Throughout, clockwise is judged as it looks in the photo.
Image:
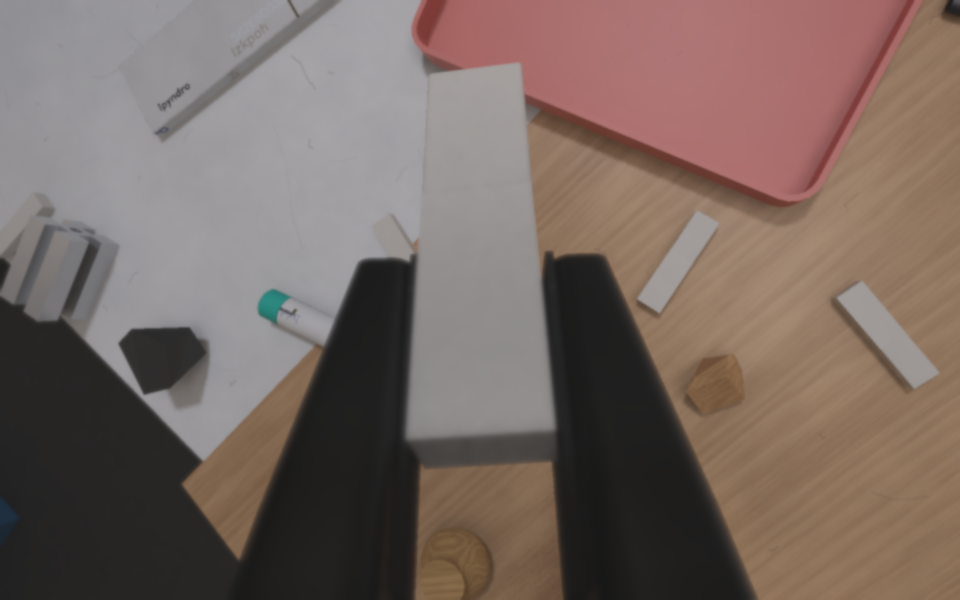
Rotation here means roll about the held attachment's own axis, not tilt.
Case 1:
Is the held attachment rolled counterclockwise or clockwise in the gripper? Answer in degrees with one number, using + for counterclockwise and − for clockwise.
7
